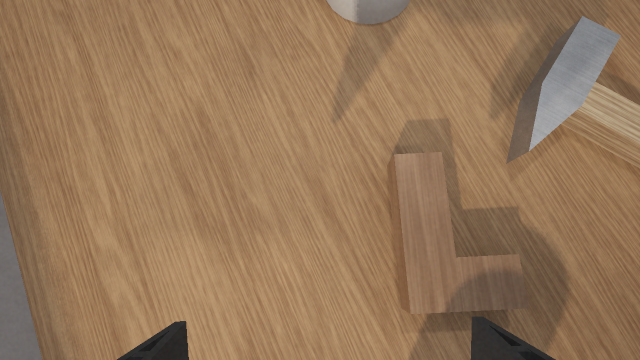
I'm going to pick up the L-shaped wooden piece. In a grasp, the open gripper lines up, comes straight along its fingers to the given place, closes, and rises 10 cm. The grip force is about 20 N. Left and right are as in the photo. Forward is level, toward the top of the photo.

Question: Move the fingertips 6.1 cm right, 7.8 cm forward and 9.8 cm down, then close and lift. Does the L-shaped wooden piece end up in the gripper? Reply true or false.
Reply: true
